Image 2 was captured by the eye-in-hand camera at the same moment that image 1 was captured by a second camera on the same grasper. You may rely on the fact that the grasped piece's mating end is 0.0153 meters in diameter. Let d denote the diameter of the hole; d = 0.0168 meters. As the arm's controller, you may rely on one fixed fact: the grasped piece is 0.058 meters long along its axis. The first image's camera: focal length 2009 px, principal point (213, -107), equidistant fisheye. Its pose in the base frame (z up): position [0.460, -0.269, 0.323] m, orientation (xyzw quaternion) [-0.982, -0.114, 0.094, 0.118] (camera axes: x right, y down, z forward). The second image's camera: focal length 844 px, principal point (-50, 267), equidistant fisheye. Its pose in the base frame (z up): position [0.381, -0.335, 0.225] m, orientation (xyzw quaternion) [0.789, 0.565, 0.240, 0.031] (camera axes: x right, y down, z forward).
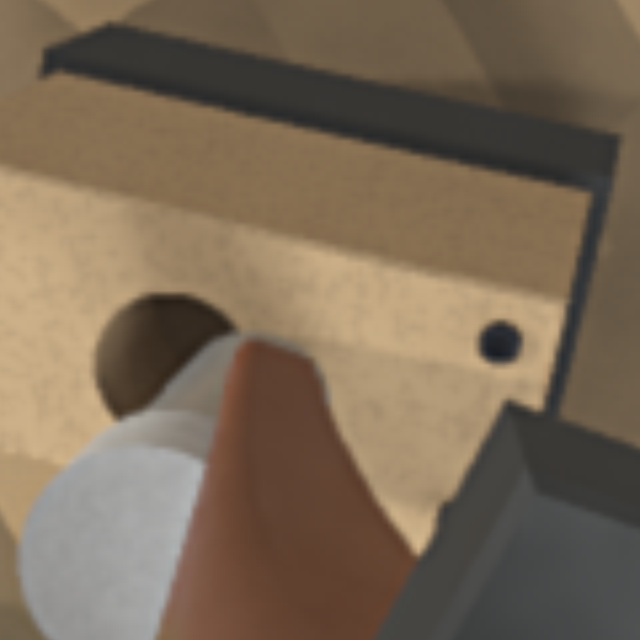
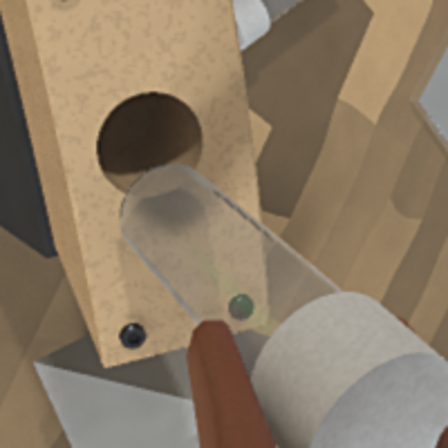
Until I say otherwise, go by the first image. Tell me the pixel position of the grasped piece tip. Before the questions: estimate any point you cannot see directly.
(255, 405)
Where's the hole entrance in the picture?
(172, 371)
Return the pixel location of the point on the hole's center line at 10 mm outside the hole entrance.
(147, 400)
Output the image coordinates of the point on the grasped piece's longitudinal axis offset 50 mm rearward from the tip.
(164, 539)
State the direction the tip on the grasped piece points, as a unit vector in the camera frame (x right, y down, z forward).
[0.16, 0.05, 0.99]
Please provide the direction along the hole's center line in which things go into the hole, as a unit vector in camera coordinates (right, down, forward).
[0.23, -0.05, 0.97]
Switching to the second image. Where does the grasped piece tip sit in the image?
(164, 209)
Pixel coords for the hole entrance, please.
(150, 145)
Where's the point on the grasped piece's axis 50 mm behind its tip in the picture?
(344, 389)
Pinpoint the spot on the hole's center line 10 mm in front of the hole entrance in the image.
(169, 166)
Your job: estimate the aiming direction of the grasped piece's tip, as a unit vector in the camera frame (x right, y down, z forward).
[-0.17, -0.43, 0.89]
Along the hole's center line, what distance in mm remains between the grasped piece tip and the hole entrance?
3.0 mm
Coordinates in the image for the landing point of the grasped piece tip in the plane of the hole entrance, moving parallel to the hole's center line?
(158, 202)
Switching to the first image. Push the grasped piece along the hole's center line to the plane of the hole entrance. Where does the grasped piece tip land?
(261, 396)
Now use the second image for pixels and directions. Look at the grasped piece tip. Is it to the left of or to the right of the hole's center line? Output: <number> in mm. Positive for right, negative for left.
+2.1
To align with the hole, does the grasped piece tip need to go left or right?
Left
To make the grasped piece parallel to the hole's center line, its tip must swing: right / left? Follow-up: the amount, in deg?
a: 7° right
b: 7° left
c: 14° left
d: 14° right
a
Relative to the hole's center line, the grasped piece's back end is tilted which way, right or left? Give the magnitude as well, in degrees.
Right, 7°
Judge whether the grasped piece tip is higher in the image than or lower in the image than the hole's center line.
Lower
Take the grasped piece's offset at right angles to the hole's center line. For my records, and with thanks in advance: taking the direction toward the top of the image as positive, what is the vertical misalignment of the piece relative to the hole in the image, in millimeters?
-9.1 mm
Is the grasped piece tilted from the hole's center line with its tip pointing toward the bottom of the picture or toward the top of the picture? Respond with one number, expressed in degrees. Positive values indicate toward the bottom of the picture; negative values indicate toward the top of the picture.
-1
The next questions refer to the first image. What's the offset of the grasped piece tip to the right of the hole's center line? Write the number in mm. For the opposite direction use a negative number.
+9.1
